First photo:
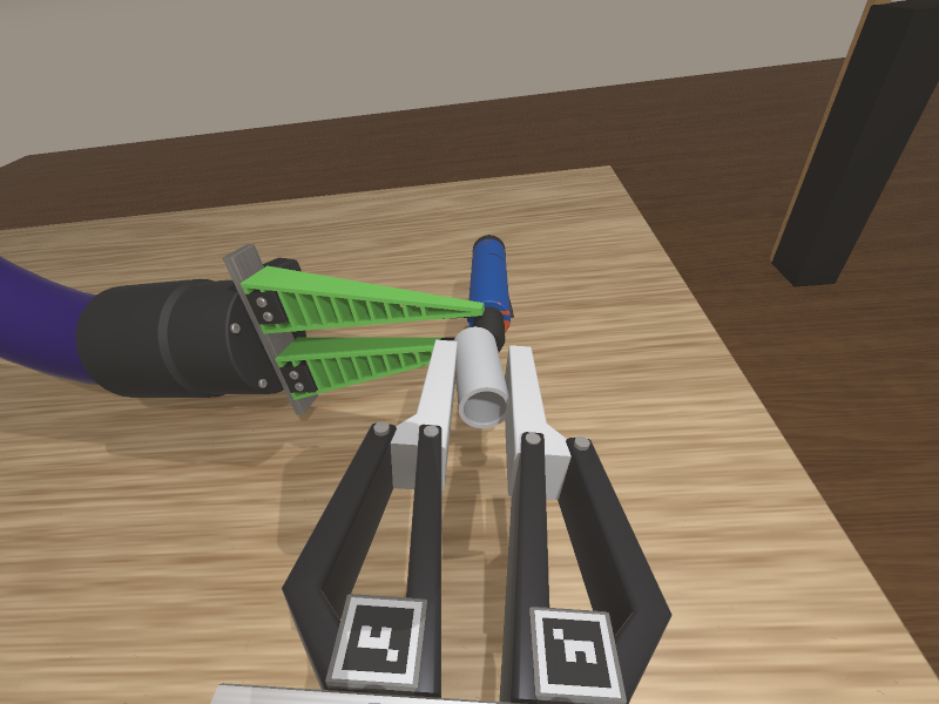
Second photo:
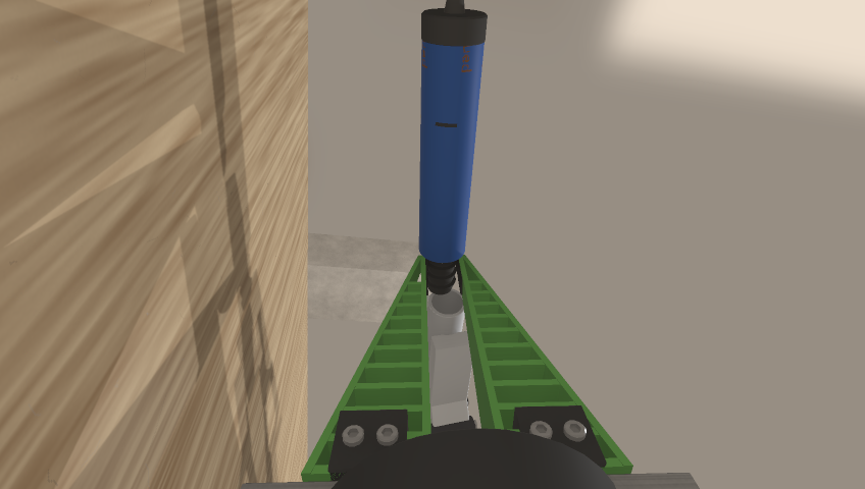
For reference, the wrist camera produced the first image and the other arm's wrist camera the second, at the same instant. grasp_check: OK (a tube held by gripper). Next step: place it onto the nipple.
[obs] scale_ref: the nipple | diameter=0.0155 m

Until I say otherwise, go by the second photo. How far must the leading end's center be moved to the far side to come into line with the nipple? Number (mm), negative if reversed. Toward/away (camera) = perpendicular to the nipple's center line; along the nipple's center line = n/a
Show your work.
The second photo: leading end at (447, 301), nipple at (439, 286)
The first photo: leading end at (474, 345), nipple at (488, 345)
Let g be the gap along the axis, d the offset away from the second photo's camera, and s the offset to the right in the second photo
s ≈ 4.3 mm
In the second photo it looks 7.4 mm out along the axis: 0.75 g - 0.67 d + 0.01 s = 7.4
In the first photo it looks -6.5 mm across the axis (right is positive): 0.97 d - 0.23 s = -6.5
Solving: g = 4.7 mm, d = -5.7 mm
Answer: +5.7

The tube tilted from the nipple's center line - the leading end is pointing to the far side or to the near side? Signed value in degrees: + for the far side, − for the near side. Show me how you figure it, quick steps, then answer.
Leading end at (447, 301)
20 mm back along its center line: (444, 325)
If it were straight, that would be at (445, 329)
The difference has a component of 3.1 px to the far side
At about 1.4 px/mm, that's 3.1 / 1.4 = 2.2 mm
Its back end leans asin(2.2 / 20) = 6° that way, so its leading end points to the near side
Answer: -6

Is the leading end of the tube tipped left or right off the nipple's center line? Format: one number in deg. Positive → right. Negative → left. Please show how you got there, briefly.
Leading end at (447, 301)
20 mm back along its center line: (444, 325)
If it were straight, that would be at (445, 329)
The difference has a component of 1.3 px left
At about 1.87 px/mm, that's 1.3 / 1.87 = 0.7 mm
Its back end leans asin(0.7 / 20) = 2° that way, so its leading end points right
Answer: +2

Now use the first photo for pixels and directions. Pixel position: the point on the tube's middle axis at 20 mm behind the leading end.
(478, 371)

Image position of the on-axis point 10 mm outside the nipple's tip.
(488, 357)

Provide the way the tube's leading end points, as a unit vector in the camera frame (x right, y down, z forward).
[-0.08, -0.57, 0.82]

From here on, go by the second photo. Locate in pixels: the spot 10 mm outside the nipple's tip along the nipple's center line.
(439, 301)

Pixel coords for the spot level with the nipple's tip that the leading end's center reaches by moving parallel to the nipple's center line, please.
(447, 295)

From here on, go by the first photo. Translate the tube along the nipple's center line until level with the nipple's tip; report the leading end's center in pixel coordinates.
(474, 340)
